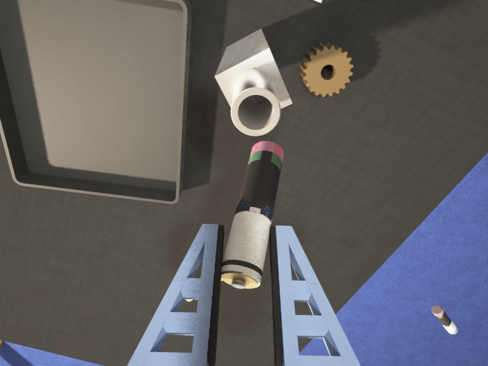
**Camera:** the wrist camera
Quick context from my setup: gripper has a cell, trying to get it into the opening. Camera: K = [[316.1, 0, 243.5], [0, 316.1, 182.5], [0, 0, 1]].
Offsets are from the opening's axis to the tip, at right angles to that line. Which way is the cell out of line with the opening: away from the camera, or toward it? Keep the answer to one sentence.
It is out of line away from the camera.
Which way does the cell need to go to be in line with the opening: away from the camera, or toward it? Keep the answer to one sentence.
It needs to go toward the camera.
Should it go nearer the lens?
Yes
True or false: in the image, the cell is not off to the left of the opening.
True
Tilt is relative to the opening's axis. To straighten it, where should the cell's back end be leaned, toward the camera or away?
It should be leaned toward the camera.
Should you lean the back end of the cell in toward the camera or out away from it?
toward
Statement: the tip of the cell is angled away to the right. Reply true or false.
true
